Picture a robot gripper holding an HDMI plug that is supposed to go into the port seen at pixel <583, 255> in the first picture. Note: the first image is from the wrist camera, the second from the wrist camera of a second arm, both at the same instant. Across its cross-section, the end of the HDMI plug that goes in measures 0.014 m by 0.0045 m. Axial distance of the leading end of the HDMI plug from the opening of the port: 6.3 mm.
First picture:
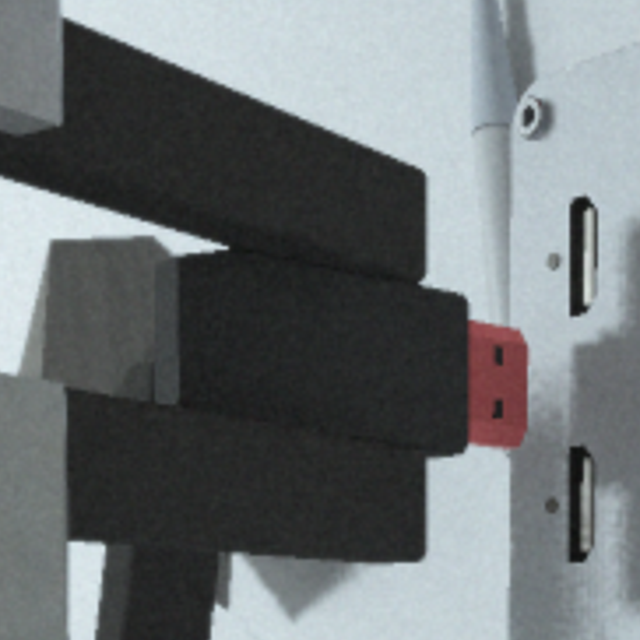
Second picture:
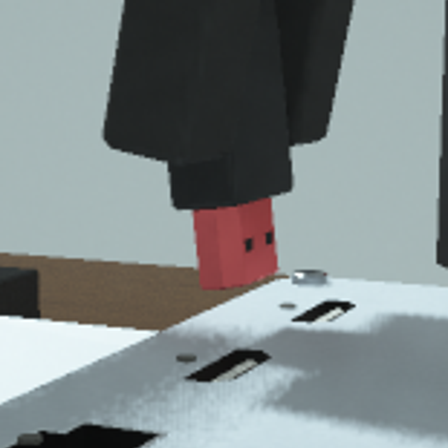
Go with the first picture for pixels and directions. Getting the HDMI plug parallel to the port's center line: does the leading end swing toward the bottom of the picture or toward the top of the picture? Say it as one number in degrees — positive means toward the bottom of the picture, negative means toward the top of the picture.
2
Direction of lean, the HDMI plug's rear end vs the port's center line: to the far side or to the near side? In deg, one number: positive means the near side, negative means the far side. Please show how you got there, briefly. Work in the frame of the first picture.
Leading end at [518, 389]
30 mm back along its center line: [276, 350]
If it were straight, that would be at [293, 347]
The difference has a component of 19.5 px to the far side
At about 5.36 px/mm, that's 19.5 / 5.36 = 3.6 mm
Its rear end leans asin(3.6 / 30) = 7° that way, so its leading end points to the near side
=> -7
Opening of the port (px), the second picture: [326, 311]
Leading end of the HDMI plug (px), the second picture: [244, 280]
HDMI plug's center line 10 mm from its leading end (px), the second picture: [235, 191]
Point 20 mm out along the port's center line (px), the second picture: [329, 150]
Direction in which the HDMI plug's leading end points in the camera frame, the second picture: [0.11, 0.99, 0.09]
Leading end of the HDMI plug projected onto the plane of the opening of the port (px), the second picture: [244, 334]
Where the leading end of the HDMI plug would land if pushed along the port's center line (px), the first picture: [558, 396]
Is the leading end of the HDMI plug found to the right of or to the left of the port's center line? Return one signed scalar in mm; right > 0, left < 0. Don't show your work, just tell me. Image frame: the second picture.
-9.7
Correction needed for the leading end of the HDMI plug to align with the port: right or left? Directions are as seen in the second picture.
Right
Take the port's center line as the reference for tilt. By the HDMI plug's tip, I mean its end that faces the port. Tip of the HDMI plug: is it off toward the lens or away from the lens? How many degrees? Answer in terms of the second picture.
Toward the lens, 3°
